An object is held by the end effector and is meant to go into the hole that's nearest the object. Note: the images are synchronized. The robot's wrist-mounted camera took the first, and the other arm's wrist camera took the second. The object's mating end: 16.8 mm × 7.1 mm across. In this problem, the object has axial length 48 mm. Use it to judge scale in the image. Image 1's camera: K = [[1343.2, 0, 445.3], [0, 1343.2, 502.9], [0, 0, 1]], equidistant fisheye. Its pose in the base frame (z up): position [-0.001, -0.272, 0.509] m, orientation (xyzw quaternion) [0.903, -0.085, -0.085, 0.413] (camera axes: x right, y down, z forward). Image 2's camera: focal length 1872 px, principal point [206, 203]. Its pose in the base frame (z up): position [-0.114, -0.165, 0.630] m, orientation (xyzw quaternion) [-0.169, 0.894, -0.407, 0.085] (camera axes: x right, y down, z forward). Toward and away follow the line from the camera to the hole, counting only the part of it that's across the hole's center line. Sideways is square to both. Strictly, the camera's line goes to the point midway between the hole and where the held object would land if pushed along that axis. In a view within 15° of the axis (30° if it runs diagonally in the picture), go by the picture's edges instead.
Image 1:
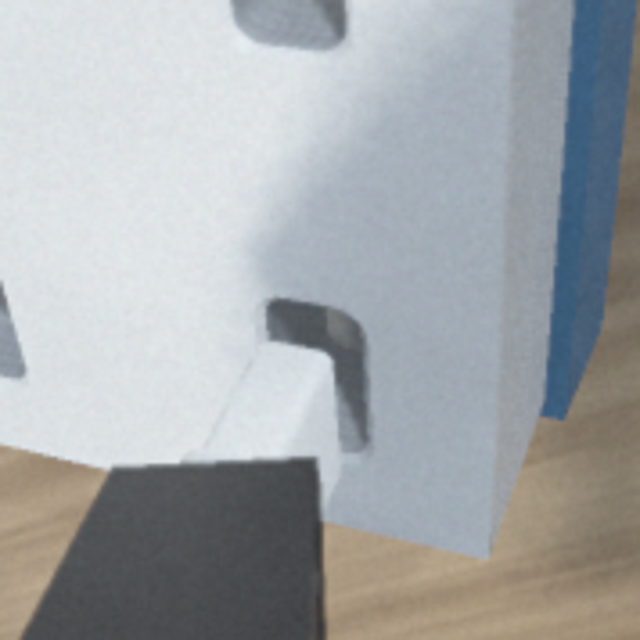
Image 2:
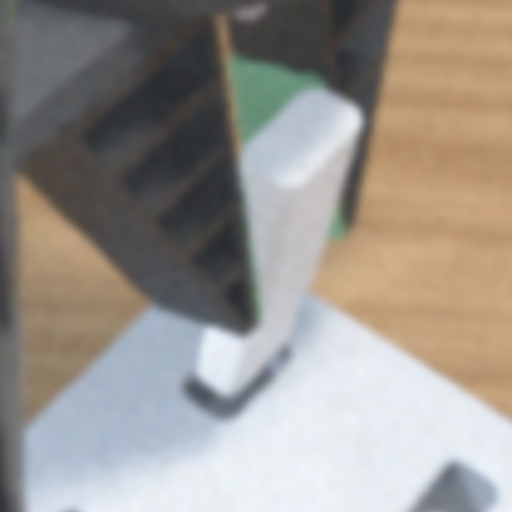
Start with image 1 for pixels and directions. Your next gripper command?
It's lined up and straight, so guide it straight in.
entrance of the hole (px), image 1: [315, 385]
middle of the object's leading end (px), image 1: [302, 409]
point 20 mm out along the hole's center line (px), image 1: [234, 544]
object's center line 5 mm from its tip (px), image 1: [283, 447]
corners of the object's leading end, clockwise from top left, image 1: [261, 338], [332, 353], [341, 473], [276, 459]
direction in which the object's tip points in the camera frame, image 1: [0.28, -0.73, 0.62]
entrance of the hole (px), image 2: [239, 368]
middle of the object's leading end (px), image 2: [243, 355]
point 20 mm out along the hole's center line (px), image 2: [262, 285]
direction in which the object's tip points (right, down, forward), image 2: [-0.15, 0.67, 0.73]
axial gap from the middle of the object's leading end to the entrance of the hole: 3 mm
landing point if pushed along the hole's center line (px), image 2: [239, 368]
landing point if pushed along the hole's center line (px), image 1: [315, 385]

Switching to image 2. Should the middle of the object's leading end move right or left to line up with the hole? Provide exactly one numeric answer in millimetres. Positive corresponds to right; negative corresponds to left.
0

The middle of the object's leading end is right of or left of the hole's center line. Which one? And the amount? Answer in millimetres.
0 mm
